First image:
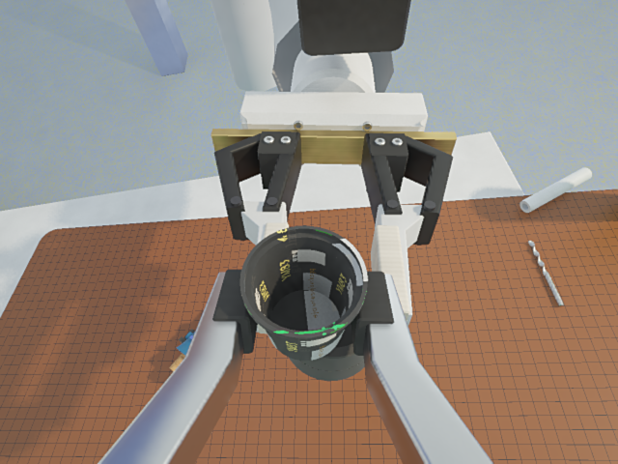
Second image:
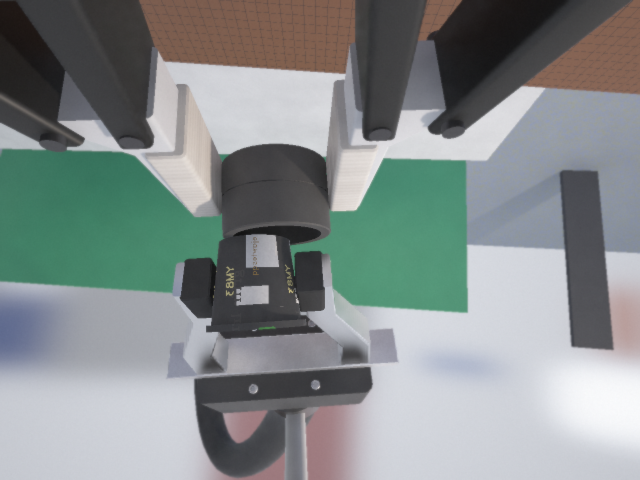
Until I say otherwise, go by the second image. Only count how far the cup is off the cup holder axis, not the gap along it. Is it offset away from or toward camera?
Away
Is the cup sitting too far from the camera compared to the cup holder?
Yes
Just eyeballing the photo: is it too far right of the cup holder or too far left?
It's too far left.
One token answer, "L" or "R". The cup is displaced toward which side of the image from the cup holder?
L
